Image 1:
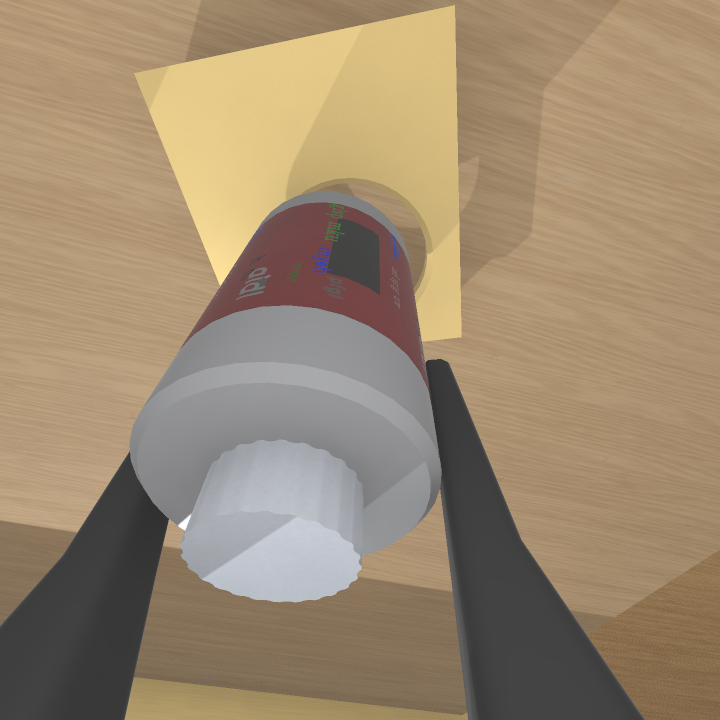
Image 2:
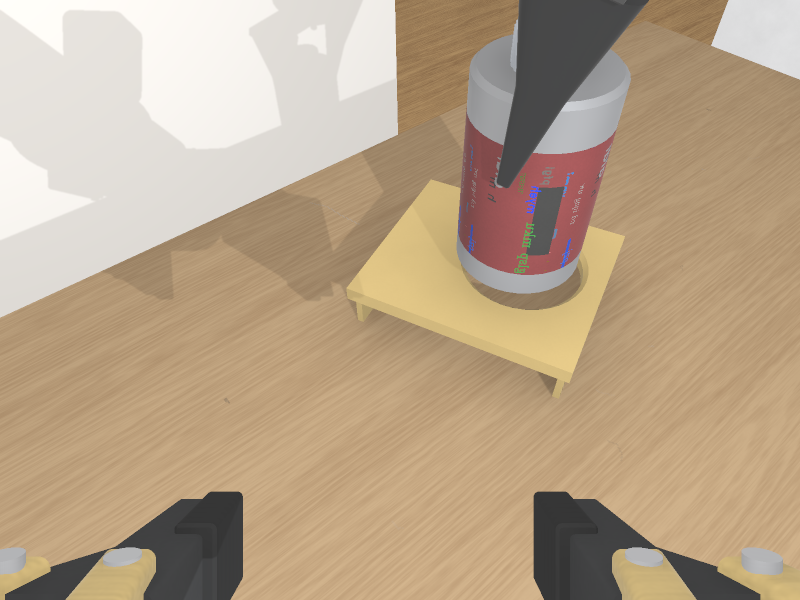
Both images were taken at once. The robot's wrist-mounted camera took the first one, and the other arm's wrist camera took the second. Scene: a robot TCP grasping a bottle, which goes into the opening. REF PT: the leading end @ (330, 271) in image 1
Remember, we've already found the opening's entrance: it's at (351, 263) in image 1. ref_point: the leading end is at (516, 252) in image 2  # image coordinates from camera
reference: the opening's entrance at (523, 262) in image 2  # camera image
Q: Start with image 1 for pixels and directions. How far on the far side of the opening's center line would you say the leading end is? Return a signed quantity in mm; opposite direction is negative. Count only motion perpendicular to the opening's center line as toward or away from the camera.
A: -1

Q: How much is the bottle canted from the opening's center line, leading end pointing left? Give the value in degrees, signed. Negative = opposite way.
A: 0
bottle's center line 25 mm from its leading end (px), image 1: (322, 309)
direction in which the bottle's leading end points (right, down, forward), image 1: [0.03, -0.60, 0.80]
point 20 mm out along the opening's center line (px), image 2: (530, 229)
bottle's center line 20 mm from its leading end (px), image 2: (522, 217)
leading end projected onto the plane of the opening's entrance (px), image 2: (513, 269)
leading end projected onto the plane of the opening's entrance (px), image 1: (332, 258)
